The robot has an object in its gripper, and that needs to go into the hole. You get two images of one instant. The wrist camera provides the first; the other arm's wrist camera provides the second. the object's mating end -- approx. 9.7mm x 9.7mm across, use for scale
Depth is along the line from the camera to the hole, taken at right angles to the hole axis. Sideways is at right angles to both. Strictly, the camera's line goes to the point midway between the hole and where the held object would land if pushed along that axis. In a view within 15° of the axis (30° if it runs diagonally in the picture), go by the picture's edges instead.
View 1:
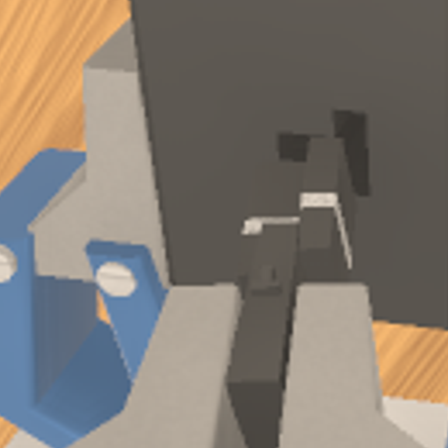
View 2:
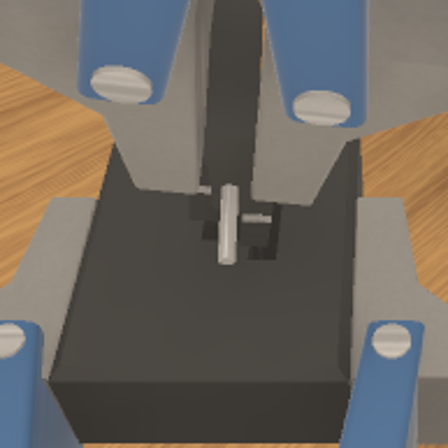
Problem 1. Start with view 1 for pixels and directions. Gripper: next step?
Swing the object's back end 17.7 degrees left and 8.9 degrees toward the camera, pivoting on its leading end. Turn it 3.1 degrees clockwise, as seen from its back end. Move the object 1 mm toward the camera. Then guide it straight in.

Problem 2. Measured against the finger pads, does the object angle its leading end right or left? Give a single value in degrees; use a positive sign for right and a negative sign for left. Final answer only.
0.0

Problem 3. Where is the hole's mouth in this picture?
[322, 150]

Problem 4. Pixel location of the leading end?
[303, 171]

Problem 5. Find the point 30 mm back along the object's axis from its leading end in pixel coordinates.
[273, 401]

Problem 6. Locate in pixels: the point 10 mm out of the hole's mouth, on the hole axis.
[293, 194]

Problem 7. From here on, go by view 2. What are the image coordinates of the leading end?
[229, 211]

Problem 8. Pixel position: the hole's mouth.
[240, 230]

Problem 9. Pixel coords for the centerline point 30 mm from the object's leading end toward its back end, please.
[234, 86]

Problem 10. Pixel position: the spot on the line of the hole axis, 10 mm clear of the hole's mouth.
[230, 177]

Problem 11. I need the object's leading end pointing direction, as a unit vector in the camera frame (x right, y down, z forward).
[-0.18, 0.39, 0.91]

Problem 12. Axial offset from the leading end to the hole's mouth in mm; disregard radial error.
4 mm

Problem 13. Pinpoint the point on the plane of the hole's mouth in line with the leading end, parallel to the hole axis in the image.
[234, 233]

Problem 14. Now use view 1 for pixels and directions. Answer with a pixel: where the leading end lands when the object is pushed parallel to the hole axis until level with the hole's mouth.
[315, 153]
